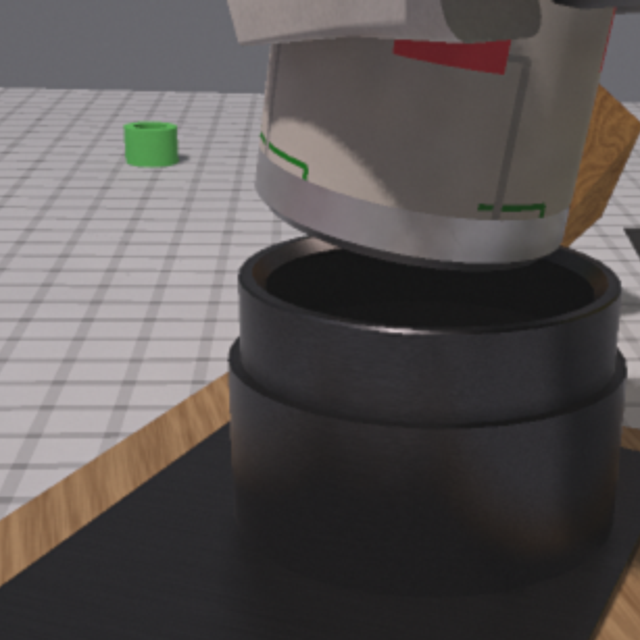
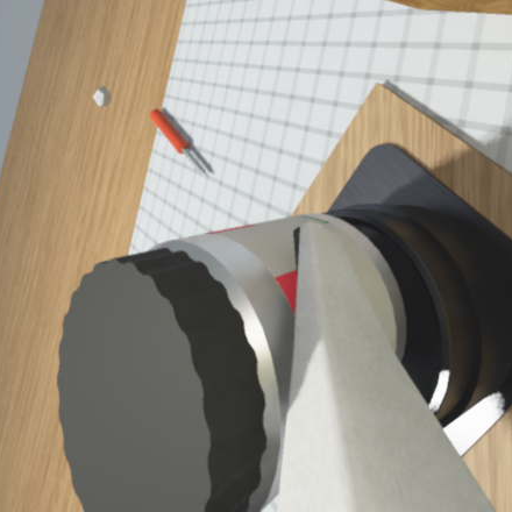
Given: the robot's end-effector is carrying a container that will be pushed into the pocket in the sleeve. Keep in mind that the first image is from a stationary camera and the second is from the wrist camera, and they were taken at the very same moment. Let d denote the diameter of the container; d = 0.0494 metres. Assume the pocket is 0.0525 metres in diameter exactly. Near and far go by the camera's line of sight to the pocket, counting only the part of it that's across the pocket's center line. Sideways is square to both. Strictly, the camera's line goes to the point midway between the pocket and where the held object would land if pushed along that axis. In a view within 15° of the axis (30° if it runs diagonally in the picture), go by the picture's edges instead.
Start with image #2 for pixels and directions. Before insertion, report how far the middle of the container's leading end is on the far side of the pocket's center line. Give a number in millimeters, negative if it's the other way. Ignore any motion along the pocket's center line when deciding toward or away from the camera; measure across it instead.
0.5

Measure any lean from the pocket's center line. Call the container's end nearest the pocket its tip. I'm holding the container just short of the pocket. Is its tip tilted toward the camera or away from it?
Away from the camera.

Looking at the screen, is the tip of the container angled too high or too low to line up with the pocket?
Too high

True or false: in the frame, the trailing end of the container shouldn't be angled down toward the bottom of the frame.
True
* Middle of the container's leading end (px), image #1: (408, 219)
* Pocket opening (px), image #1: (431, 272)
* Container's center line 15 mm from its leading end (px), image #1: (424, 126)
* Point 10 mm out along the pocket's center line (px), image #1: (433, 210)
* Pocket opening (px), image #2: (348, 314)
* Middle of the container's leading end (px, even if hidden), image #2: (325, 299)
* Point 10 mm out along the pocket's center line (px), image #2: (327, 320)
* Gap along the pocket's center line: 7.6 mm
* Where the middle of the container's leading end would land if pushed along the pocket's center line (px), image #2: (341, 295)
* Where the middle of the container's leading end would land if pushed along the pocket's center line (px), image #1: (407, 265)

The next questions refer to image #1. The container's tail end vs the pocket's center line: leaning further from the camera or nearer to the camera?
Nearer

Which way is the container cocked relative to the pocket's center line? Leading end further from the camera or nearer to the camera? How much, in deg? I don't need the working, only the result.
3° further

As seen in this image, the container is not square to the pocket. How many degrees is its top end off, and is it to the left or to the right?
9 degrees, to the right

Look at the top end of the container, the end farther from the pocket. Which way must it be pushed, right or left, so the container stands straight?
Left
